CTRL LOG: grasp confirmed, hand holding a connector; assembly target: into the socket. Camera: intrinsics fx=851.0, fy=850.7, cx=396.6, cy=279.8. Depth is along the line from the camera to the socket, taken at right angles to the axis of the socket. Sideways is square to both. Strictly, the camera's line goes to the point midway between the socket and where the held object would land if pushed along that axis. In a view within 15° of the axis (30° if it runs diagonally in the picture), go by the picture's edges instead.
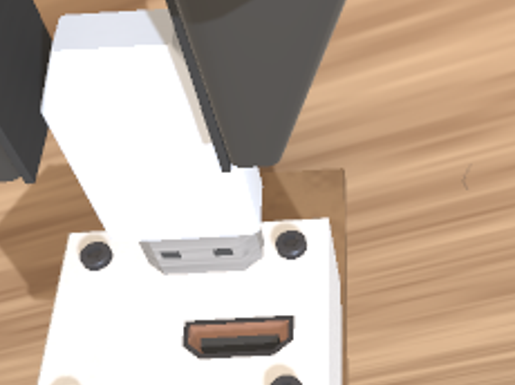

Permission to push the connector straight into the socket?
Yes. It's lined up and straight, so push it straight in.
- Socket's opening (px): (238, 337)
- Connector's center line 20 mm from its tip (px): (162, 148)
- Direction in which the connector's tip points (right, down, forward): [0.04, 0.55, 0.83]
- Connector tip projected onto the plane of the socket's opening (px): (238, 337)
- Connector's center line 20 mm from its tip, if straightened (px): (162, 148)
